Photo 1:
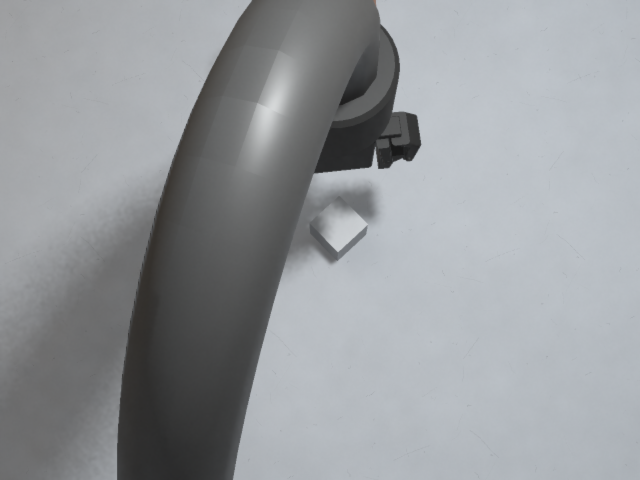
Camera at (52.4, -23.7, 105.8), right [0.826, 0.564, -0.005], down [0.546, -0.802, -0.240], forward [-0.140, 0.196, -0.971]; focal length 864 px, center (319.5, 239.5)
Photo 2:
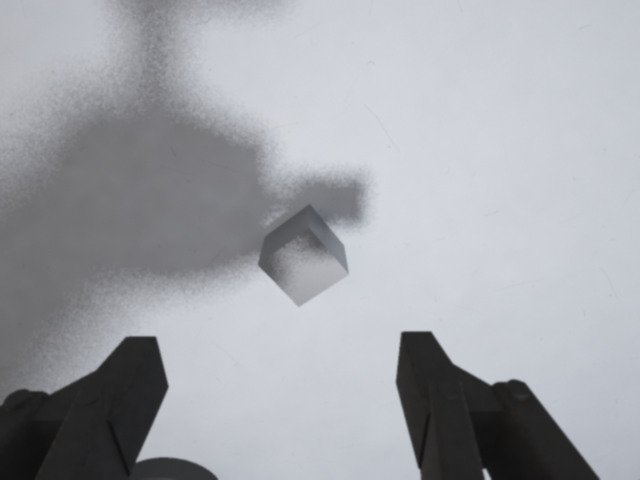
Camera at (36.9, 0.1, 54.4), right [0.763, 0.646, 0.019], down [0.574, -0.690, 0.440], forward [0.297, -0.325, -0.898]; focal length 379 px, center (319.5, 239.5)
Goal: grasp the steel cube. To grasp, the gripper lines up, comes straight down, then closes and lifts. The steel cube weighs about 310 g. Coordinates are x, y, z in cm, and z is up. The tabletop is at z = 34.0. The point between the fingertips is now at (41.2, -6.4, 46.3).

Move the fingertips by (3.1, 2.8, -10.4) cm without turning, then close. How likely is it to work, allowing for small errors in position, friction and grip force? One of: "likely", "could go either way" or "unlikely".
unlikely

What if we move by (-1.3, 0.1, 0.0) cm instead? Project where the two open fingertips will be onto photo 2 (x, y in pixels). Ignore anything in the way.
(123, 337) and (368, 333)

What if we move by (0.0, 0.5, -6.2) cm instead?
(221, 248) and (377, 245)
